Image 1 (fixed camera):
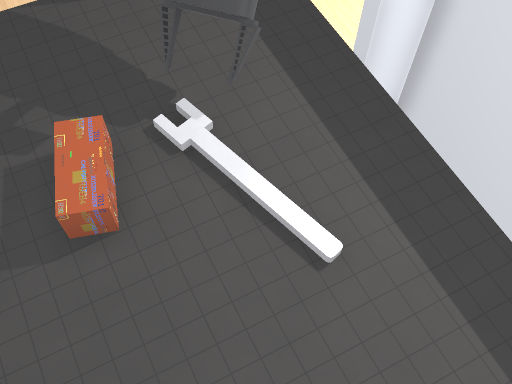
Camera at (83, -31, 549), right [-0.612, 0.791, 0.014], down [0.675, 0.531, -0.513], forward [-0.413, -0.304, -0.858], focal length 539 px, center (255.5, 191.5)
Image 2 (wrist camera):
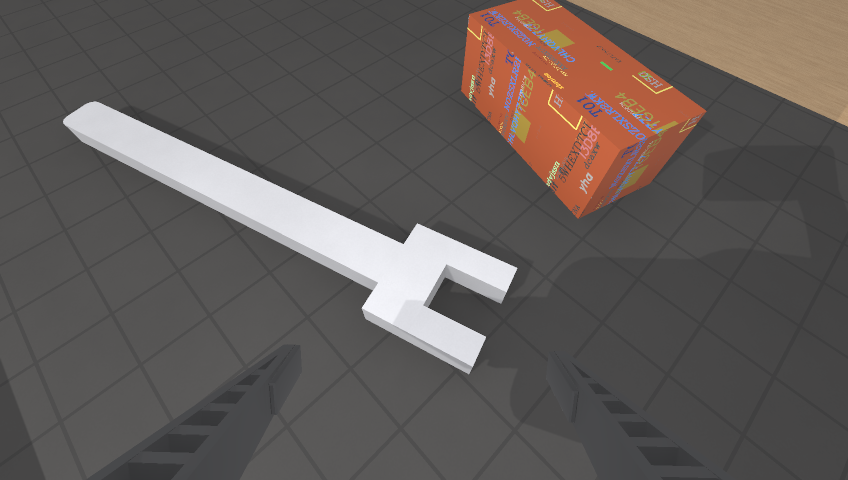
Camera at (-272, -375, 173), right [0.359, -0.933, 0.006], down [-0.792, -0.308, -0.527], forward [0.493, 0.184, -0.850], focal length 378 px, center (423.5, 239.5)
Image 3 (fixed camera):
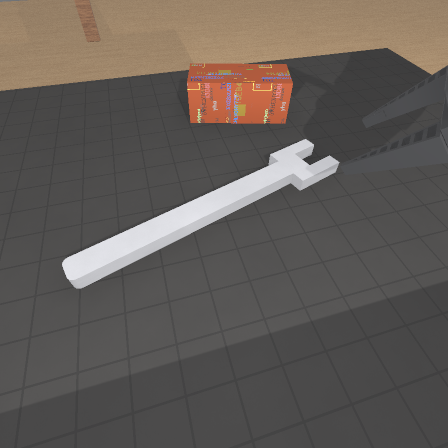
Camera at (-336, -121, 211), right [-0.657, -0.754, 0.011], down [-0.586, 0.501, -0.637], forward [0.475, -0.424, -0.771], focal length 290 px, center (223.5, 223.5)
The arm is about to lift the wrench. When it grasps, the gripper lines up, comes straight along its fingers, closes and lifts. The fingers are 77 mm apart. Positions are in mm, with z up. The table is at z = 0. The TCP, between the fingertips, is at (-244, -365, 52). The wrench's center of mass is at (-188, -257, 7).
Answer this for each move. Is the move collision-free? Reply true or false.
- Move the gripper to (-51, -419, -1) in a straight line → false
